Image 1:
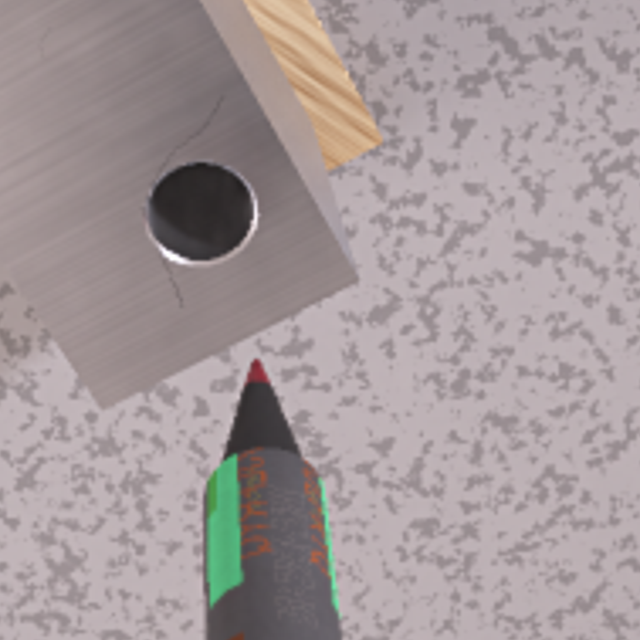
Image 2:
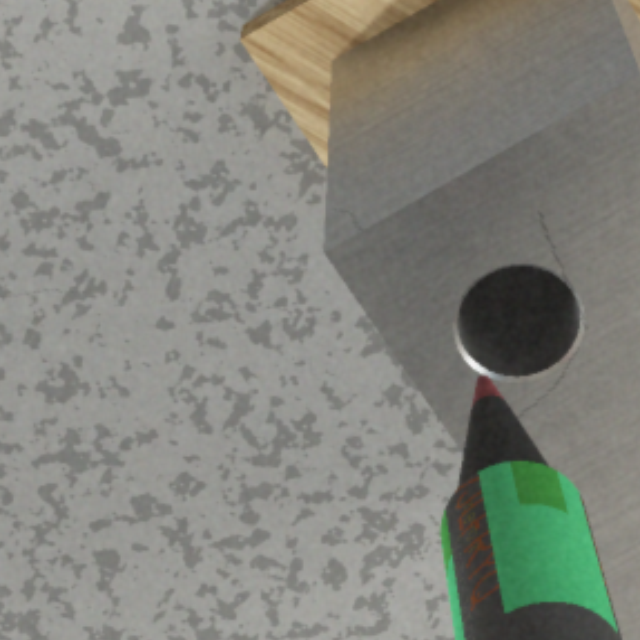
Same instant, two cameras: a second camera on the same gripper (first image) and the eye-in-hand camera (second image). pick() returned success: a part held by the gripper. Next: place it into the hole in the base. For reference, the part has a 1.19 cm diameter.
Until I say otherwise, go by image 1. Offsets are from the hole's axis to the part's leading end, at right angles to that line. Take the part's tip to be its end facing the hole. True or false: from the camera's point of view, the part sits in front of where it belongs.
False
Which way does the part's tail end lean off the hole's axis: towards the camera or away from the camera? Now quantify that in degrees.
Away, 2°
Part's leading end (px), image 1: (256, 363)
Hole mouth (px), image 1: (200, 214)
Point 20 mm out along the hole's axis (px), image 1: (208, 284)
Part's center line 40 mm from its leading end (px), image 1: (270, 590)
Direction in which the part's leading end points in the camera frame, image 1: [-0.02, -0.43, 0.90]
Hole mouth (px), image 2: (519, 323)
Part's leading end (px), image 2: (483, 380)
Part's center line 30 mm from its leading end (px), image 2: (520, 556)
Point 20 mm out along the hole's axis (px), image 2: (535, 420)
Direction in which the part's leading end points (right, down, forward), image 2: [-0.16, -0.30, 0.94]
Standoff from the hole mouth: 25 mm
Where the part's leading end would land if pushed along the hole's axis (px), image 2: (469, 262)
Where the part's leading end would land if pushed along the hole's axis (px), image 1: (242, 268)
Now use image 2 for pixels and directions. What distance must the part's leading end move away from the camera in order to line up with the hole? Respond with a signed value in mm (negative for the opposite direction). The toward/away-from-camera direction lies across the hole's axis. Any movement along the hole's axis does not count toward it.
8
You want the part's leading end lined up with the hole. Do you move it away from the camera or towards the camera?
Away
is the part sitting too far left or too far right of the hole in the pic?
too far left
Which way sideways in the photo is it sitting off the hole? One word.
left
